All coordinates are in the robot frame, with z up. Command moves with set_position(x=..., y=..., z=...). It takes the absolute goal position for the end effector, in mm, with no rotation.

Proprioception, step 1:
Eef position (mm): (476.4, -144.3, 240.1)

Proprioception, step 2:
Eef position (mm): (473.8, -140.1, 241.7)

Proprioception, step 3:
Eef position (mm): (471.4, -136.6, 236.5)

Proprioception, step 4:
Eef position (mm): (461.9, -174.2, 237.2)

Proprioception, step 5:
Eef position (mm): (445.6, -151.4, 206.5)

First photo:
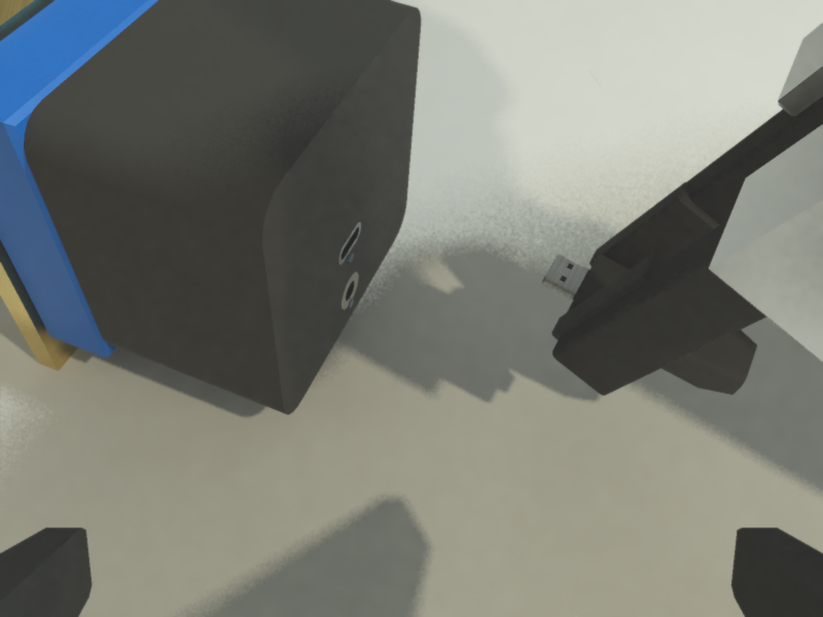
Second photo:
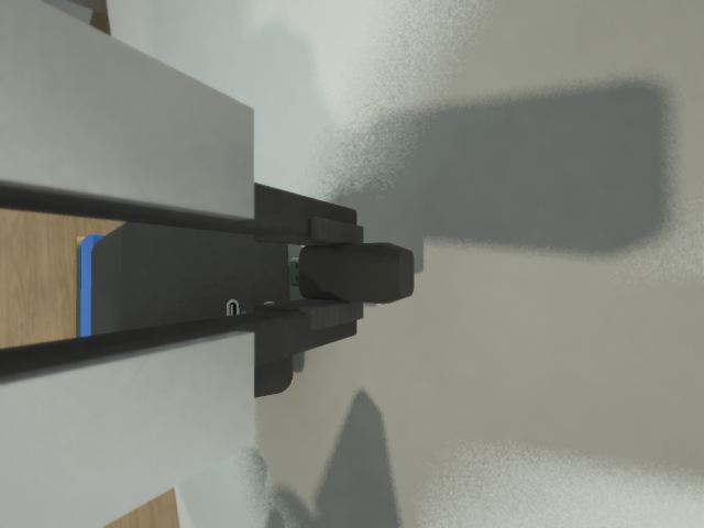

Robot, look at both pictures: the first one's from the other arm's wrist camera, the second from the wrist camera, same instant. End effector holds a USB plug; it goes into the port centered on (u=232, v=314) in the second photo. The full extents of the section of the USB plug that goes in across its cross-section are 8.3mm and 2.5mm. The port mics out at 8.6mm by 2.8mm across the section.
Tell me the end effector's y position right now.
-151.4 mm
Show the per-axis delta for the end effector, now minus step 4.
(-16.3, 22.8, -30.7)
